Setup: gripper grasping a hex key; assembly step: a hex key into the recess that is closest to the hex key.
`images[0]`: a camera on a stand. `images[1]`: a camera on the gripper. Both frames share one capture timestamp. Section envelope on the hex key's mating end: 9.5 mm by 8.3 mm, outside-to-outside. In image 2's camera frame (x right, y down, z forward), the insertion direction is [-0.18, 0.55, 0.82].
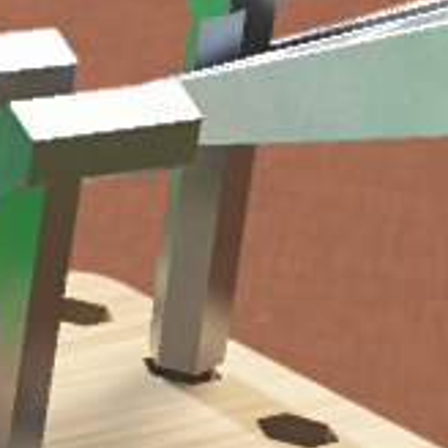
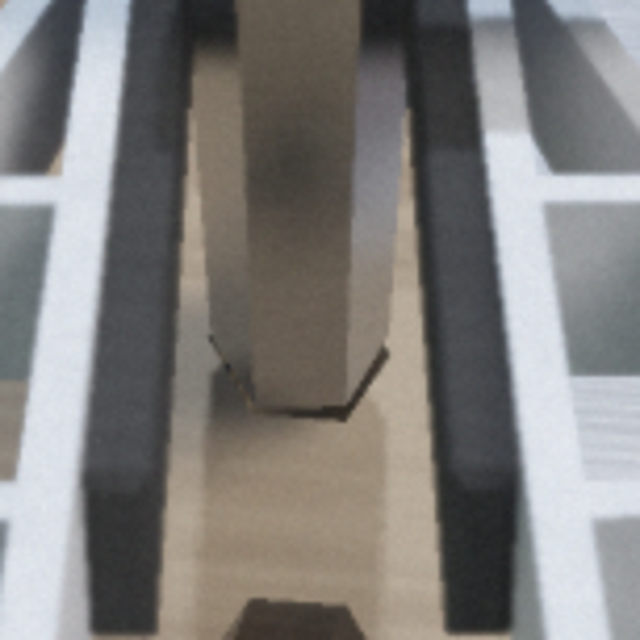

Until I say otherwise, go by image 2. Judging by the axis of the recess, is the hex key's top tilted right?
No
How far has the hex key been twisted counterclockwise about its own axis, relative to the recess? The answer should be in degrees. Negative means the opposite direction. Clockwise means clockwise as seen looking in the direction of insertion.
+1
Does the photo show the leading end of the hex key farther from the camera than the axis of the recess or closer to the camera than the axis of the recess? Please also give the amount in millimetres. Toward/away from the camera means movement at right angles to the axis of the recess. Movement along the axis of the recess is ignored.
Closer, 1 mm
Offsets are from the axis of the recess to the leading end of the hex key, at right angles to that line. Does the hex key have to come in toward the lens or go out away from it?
out
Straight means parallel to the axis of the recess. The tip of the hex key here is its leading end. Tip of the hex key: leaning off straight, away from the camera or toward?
Away
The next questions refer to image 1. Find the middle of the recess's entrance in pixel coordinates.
(182, 368)
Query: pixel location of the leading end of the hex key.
(185, 356)
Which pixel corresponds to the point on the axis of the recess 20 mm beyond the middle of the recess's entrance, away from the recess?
(208, 211)
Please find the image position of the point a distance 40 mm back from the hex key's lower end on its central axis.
(225, 57)
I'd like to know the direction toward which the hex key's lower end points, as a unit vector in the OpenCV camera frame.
[-0.04, 0.81, 0.58]
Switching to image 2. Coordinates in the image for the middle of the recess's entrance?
(300, 346)
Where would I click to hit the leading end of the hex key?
(300, 338)
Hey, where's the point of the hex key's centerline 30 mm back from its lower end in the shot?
(298, 73)
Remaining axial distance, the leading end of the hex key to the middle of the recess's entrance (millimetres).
2 mm
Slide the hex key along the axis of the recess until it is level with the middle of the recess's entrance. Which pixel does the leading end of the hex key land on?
(294, 354)
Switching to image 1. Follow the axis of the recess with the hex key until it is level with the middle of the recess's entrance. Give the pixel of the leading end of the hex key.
(183, 370)
